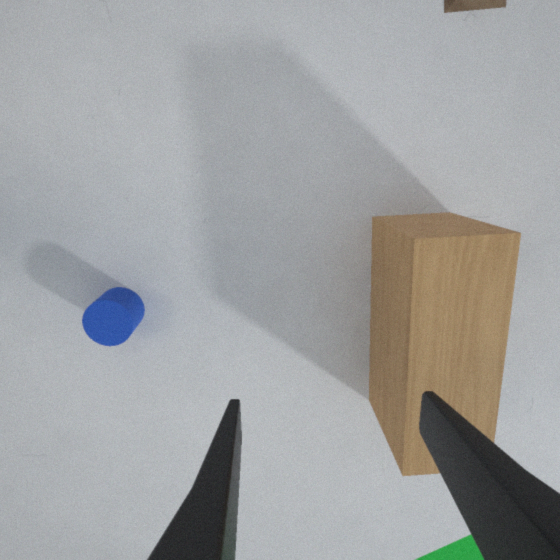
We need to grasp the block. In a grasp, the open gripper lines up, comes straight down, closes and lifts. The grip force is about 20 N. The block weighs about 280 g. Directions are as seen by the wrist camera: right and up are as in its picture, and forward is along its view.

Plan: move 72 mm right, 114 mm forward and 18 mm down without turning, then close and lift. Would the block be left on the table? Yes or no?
No

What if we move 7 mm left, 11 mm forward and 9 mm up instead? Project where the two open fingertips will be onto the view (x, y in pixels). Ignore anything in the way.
(223, 382) and (389, 375)

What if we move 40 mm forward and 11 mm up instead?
(250, 360) and (387, 355)
